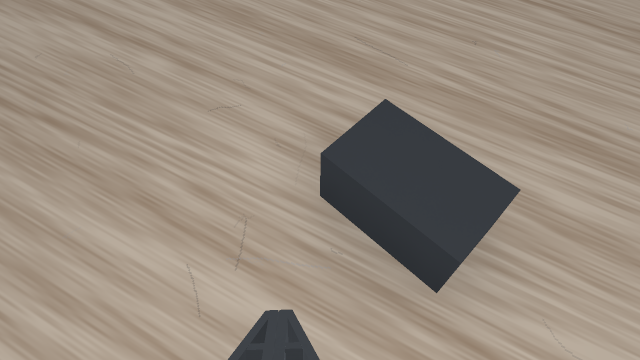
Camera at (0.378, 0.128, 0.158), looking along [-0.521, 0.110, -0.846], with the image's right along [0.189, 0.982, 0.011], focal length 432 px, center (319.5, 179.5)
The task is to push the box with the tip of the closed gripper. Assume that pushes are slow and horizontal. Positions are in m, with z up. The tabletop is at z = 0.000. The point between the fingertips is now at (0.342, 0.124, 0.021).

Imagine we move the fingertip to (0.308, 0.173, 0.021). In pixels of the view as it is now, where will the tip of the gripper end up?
(398, 201)

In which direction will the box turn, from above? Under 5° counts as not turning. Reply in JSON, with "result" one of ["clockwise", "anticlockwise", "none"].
{"result": "none"}
